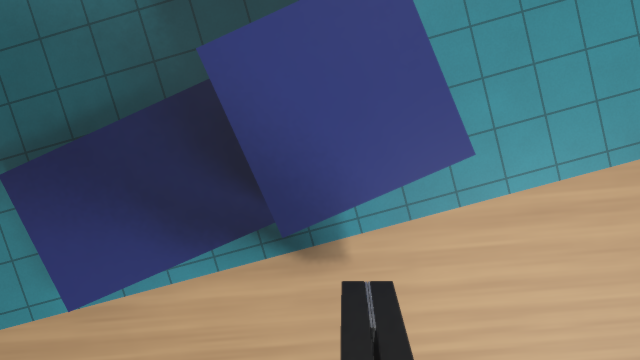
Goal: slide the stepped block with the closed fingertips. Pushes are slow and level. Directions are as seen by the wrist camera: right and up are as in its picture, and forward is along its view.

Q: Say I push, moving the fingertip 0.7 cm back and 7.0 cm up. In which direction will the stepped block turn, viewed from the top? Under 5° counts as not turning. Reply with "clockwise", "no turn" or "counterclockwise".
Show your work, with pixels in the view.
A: The push goes from (366, 300) to (368, 105).
In the view, it goes mostly up.
The center of mass is at (281, 132).
The push's line passes right of the center of mass.
Pushing up, right of the center of mass, turns it counterclockwise.
Answer: counterclockwise

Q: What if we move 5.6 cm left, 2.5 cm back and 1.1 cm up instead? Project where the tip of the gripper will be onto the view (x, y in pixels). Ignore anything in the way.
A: (191, 288)
